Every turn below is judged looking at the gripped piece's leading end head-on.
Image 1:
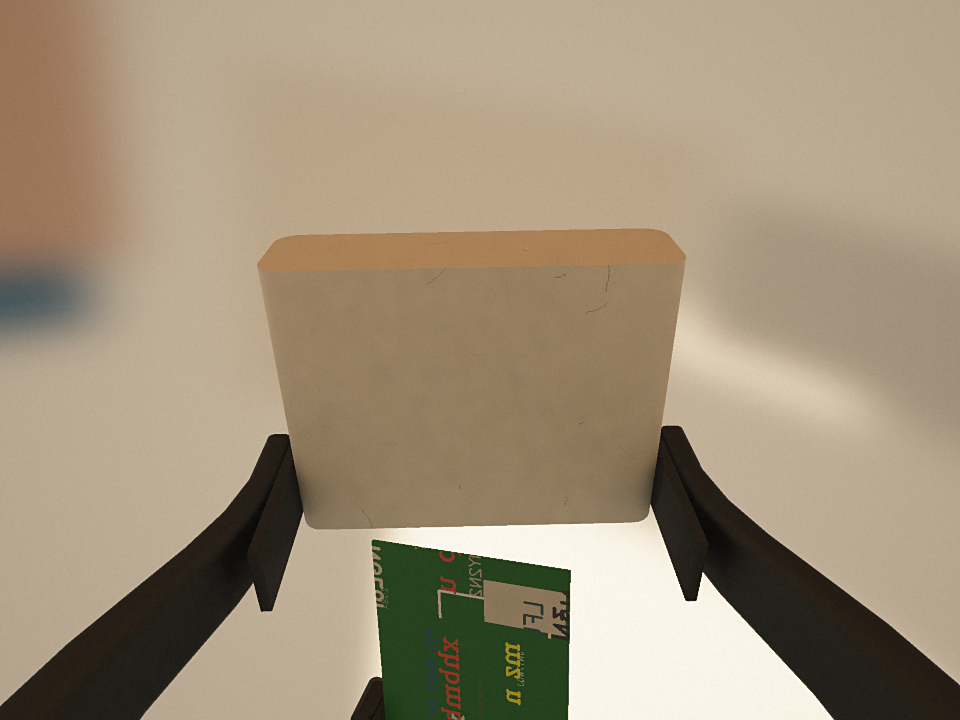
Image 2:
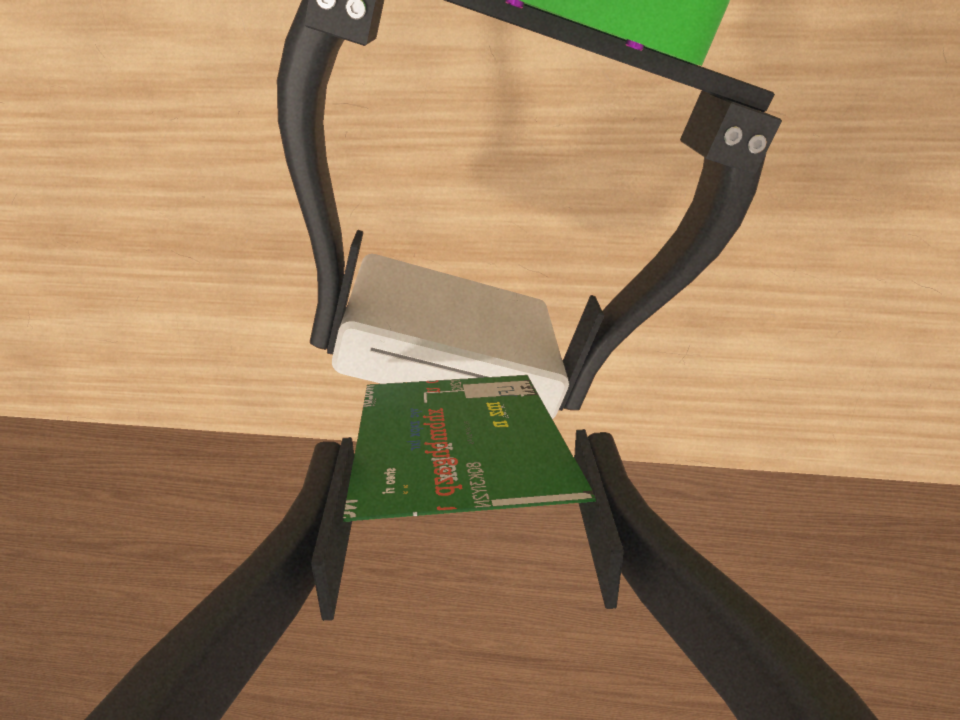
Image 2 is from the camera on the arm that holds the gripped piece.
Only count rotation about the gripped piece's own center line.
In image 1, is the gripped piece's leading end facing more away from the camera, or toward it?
toward
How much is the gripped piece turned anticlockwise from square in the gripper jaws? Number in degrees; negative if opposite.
0
